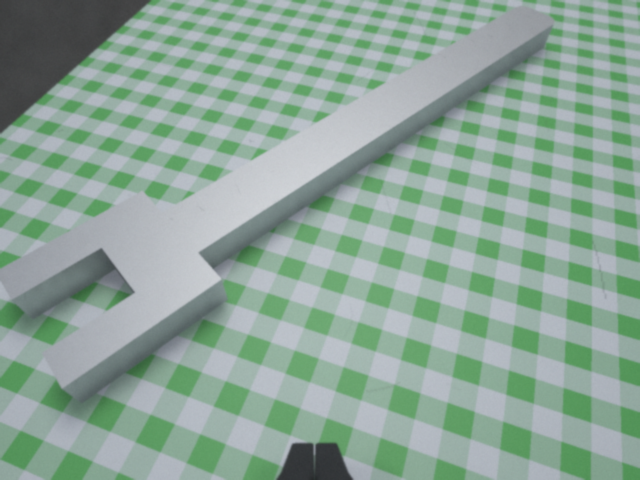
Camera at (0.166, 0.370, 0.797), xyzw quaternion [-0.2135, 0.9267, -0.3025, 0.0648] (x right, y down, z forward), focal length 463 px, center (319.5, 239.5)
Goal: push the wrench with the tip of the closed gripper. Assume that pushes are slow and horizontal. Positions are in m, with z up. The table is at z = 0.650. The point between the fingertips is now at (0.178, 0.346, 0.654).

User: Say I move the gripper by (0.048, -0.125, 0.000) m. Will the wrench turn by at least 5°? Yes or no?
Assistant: No
